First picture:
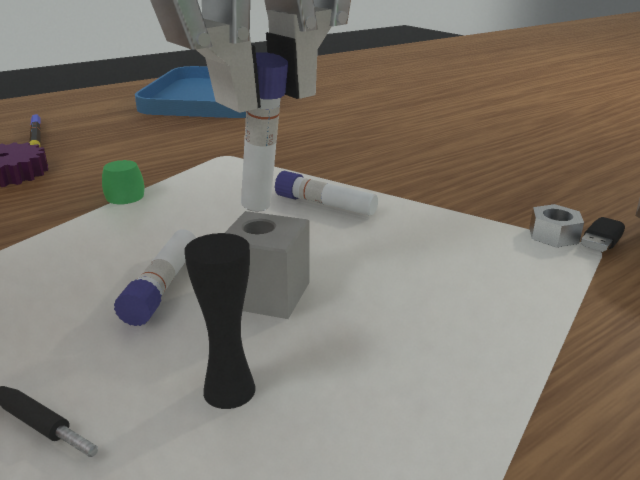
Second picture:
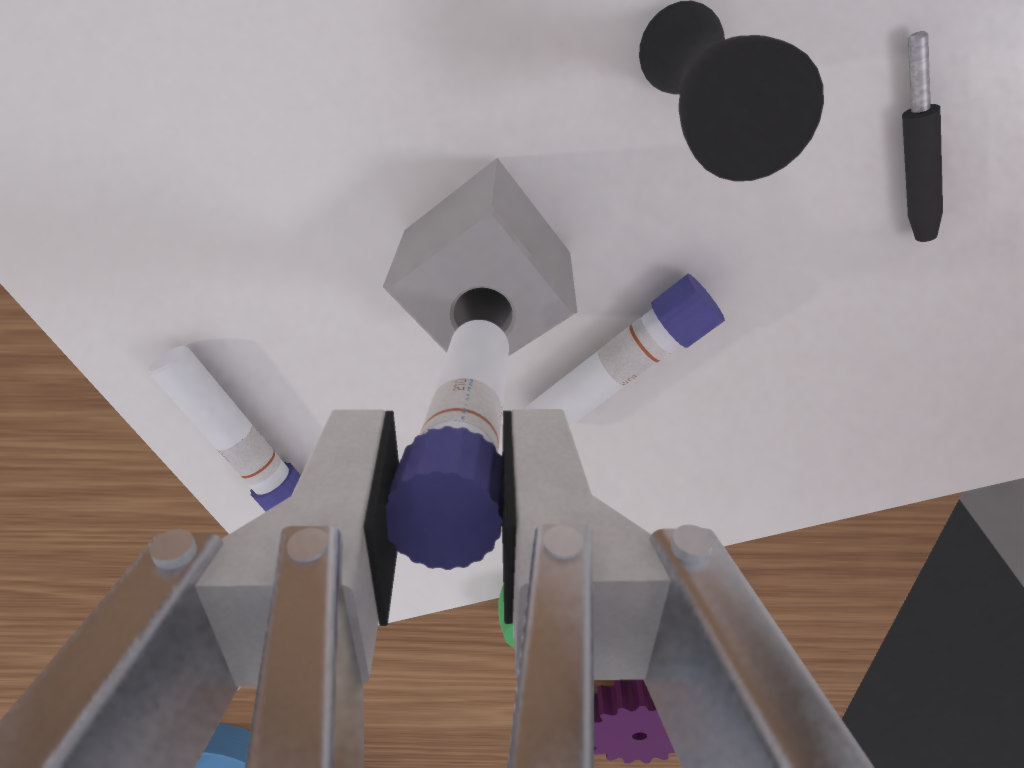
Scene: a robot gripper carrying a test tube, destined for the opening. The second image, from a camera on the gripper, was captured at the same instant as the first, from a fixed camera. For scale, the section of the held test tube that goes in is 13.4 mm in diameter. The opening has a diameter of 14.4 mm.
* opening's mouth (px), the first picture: (258, 226)
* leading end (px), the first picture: (255, 204)
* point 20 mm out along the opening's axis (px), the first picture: (256, 186)
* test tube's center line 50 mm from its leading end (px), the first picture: (263, 101)
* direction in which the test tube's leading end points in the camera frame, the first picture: [-0.13, 0.80, 0.58]
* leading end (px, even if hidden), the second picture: (480, 346)
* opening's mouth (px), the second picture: (482, 316)
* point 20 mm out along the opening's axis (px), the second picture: (477, 361)
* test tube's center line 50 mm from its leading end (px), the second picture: (455, 458)
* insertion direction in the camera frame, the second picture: [0.02, -0.58, 0.81]
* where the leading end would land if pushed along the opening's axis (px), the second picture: (482, 323)
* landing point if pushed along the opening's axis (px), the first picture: (256, 224)
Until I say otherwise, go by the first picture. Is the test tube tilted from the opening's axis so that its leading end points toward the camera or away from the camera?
away
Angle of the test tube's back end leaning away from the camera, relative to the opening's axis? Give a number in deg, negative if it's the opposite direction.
-9
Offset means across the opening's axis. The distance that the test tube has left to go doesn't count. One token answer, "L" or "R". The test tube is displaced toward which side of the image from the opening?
L
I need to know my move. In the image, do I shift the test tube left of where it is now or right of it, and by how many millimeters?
Right of it, 0.9 mm
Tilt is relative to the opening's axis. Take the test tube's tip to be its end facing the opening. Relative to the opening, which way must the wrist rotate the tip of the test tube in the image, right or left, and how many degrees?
Right, 6 degrees
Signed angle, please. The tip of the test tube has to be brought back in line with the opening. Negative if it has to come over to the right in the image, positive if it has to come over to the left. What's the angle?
-6°
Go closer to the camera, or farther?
Closer.
